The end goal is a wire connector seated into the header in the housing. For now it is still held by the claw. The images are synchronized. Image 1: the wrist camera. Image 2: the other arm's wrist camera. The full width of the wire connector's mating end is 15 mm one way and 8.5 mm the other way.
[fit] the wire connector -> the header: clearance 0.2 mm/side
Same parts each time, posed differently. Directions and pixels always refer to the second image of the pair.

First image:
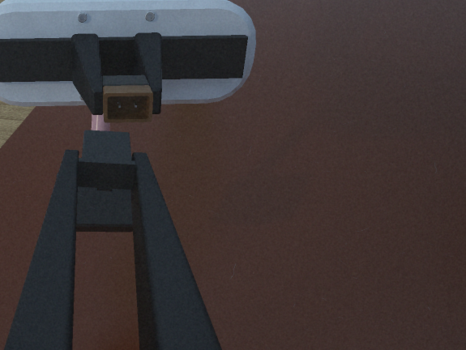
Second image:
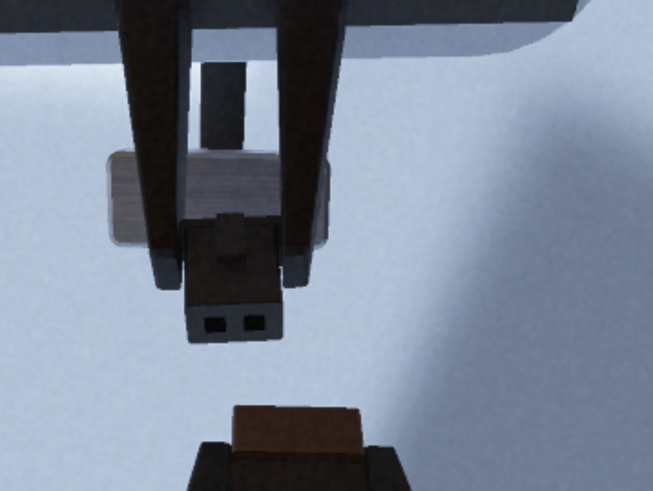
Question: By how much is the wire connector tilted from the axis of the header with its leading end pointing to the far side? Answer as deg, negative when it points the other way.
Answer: 6

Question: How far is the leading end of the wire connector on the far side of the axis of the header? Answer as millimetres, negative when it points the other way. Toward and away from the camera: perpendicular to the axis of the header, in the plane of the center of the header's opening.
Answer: -5.2

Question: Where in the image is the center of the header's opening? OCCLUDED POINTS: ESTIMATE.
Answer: (294, 435)

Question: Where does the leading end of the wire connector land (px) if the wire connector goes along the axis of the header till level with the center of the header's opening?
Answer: (232, 409)

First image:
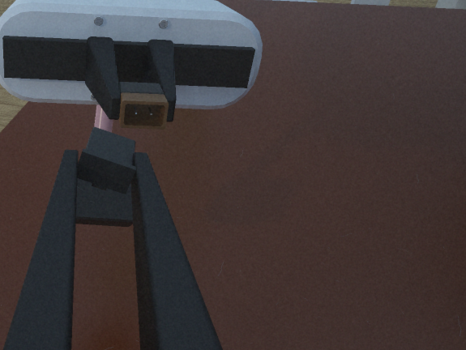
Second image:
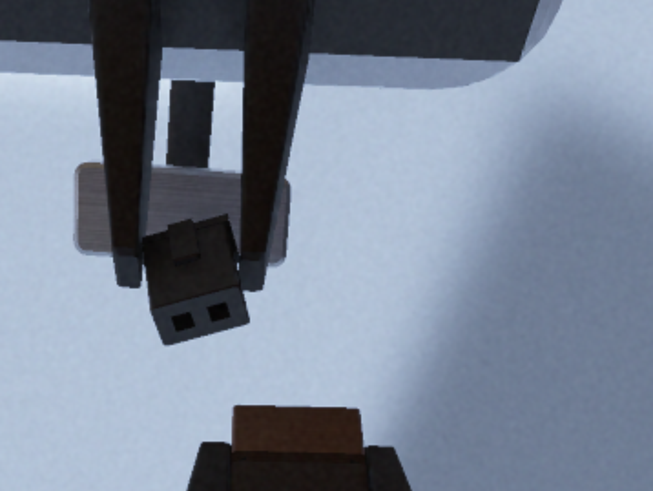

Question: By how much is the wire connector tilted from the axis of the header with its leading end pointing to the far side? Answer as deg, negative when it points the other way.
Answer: 0

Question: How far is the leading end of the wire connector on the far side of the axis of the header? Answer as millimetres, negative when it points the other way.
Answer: 0.0

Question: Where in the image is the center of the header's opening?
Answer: (294, 435)

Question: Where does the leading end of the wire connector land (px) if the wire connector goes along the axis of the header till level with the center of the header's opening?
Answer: (193, 434)
